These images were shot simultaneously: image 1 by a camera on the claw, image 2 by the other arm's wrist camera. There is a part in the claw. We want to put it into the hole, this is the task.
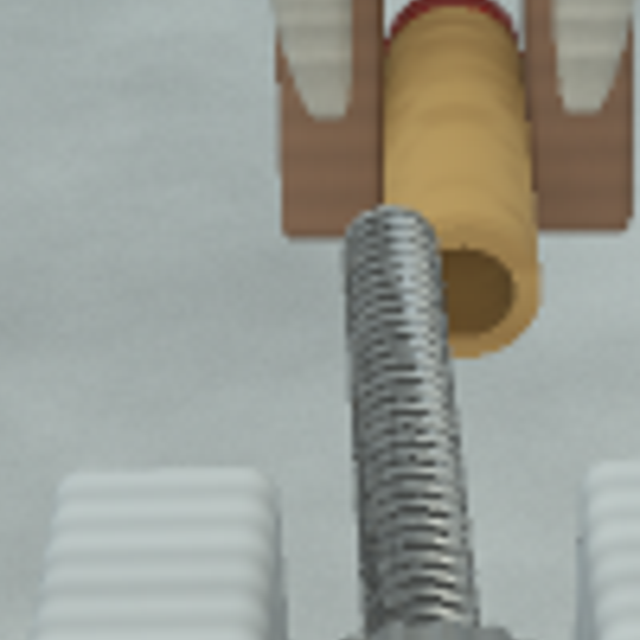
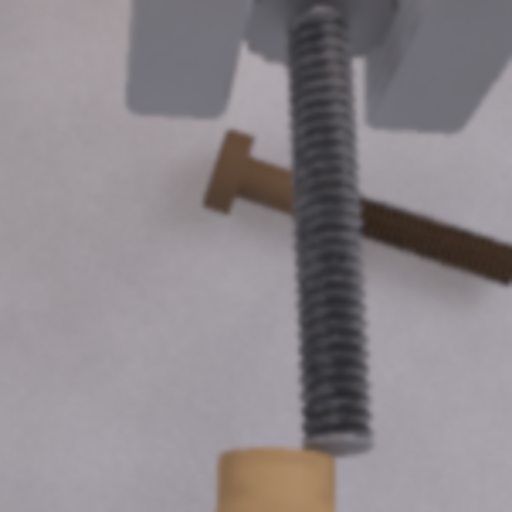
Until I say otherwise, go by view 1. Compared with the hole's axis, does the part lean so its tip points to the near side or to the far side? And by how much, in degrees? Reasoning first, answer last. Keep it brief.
If it were straight, the part would be seen about 32° from end-on
It's seen about 35° from end-on
Its back end leans 35 - 32 = 3° to the far side, so its tip points to the near side
So: Near side, 3 degrees
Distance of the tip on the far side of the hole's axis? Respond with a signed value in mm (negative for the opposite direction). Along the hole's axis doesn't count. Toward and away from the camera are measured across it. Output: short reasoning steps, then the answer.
View 1: tip at [389, 243], hole at [462, 293]
View 2: tip at [338, 449], hole at [276, 458]
Let g be the gap along the axis, d the offset away from view 1's camera, and s the offset to the right in view 1
s ≈ -4.4 mm
In view 1 it looks -3.2 mm out along the axis: 0.55 g + 0.83 d + 0.02 s = -3.2
In view 2 it looks 0.9 mm out along the axis: 0.98 g - 0.18 d + 0.03 s = 0.9
Solving: g = 0.3 mm, d = -4.0 mm
So: -4.0
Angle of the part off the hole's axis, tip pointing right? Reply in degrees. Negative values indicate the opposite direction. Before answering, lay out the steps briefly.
Tip at [389, 243]
30 mm back along its center line: [418, 583]
If it were straight, that would be at [389, 562]
The difference has a component of 27.9 px right
At about 19.62 px/mm, that's 27.9 / 19.62 = 1.4 mm
Its back end leans asin(1.4 / 30) = 3° that way, so its tip points left
So: -3
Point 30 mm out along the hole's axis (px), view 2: [284, 133]
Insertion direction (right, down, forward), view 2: [-0.06, 0.97, -0.24]
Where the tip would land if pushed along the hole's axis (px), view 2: [337, 453]
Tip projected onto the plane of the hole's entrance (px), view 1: [389, 240]
